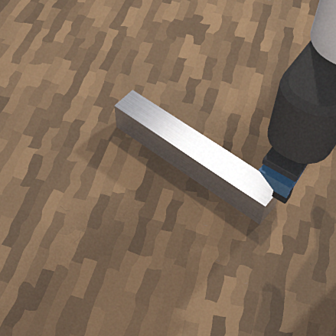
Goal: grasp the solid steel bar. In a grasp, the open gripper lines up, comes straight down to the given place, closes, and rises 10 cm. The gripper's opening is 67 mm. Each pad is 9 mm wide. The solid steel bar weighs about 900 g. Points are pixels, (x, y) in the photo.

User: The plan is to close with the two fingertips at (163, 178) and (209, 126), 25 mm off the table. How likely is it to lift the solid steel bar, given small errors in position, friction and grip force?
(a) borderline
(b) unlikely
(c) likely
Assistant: a
